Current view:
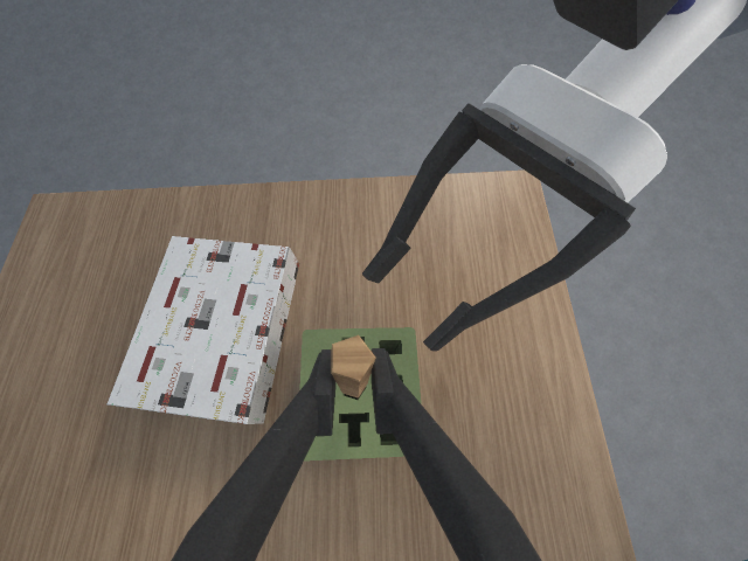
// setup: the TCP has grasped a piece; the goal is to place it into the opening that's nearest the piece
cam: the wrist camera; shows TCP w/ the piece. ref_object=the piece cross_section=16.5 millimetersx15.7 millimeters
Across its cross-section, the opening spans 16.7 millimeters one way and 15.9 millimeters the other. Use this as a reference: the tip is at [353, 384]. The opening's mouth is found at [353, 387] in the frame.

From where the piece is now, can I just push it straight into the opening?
Yes. It's lined up and straight, so push it straight in.
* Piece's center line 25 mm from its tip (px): [353, 379]
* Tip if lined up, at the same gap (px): [353, 384]
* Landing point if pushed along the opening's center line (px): [353, 387]
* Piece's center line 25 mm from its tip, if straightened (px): [353, 379]
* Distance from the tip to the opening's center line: 0.1 mm
